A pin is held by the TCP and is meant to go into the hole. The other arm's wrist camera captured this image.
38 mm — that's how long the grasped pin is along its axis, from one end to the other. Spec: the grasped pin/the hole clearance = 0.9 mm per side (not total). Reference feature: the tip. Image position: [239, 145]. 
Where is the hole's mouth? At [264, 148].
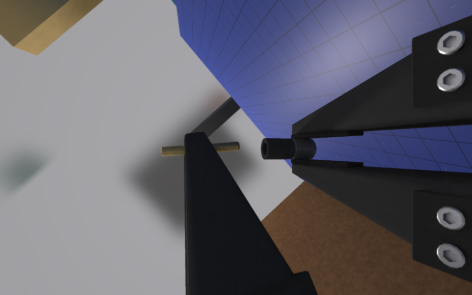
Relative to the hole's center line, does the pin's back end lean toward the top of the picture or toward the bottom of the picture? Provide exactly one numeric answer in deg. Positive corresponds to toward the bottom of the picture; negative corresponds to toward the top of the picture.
4

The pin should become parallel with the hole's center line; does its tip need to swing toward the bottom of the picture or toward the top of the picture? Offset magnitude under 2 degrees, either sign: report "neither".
Down

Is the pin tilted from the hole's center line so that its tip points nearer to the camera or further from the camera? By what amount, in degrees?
Nearer, 7 degrees

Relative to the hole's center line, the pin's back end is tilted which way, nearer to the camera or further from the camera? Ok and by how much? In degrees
Further, 7 degrees
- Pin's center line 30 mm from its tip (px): [178, 150]
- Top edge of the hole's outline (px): [264, 142]
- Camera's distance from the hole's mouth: 12.3 cm
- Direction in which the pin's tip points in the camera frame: [0.99, -0.07, 0.12]
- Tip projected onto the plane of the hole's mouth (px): [263, 146]
